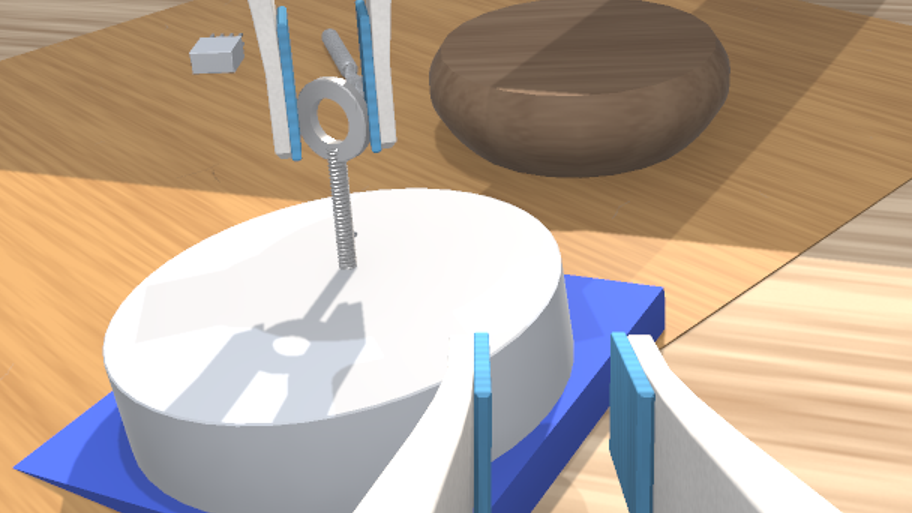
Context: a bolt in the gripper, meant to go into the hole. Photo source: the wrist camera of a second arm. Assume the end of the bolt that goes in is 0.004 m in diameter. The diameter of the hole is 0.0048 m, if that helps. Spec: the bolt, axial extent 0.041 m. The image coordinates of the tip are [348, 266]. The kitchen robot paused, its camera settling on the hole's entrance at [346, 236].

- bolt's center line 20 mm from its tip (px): [338, 177]
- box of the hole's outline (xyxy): [336, 231, 357, 241]
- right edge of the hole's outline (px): [357, 233]
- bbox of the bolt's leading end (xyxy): [339, 262, 357, 270]
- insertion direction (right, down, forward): [0.16, 0.90, 0.40]
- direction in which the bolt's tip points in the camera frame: [0.06, 0.93, 0.35]

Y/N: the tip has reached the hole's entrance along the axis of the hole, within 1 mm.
yes
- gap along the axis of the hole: 0 mm
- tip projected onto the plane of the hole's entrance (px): [348, 267]
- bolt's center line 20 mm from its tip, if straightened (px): [328, 180]
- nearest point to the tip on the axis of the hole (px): [346, 234]

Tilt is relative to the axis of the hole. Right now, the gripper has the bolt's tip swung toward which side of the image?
Left

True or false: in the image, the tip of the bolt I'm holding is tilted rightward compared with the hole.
False

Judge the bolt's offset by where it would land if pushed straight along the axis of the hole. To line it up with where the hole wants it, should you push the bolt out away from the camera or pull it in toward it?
Push out

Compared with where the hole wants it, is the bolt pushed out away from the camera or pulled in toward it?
Pulled in

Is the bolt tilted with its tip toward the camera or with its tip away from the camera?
It's tilted 2° with its tip toward the camera.
